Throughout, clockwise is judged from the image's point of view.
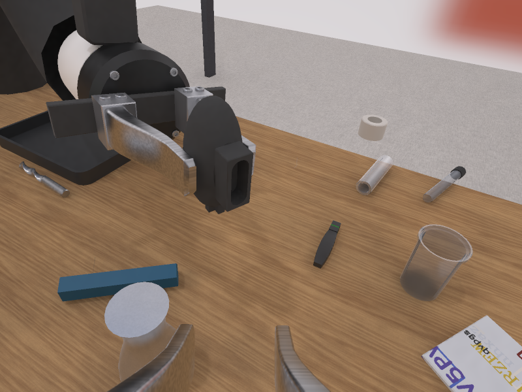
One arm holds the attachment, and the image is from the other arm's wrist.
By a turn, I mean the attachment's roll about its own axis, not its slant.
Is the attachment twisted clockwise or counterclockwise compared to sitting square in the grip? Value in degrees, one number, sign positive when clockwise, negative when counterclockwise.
-6

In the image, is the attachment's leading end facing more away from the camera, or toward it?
toward
